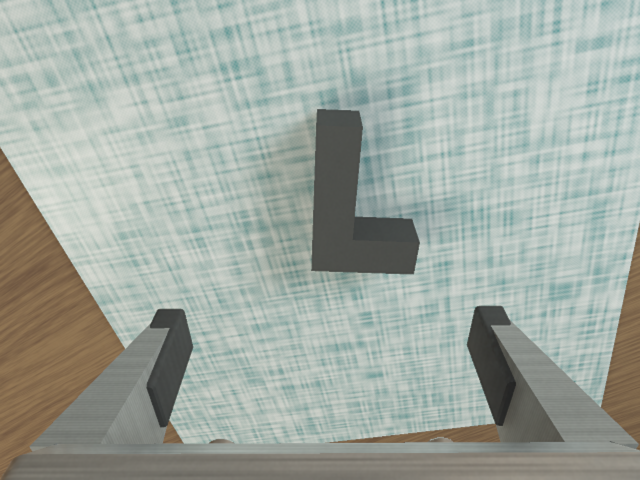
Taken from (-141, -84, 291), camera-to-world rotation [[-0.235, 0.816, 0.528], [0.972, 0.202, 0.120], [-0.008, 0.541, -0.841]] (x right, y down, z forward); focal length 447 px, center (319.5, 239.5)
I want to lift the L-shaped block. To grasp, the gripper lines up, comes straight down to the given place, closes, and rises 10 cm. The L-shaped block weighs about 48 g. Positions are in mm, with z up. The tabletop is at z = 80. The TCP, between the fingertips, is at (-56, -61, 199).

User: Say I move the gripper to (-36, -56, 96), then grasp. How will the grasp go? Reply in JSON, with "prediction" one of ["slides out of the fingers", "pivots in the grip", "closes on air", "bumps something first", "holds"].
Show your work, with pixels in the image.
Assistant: Open fingertips: (249, 212) and (406, 210)
Their height above the table: 16 mm
Way in: clear.
The fingers overlap it by 8 mm from their tips.
Width at the pads: 20 mm
Once gripped, the pads press on it head-on.
Weight: about 48 g
Center of mass: (349, 210), 9 mm horizontally from the middle of where it's gripped
The pads can hold that.
Answer: {"prediction": "holds"}
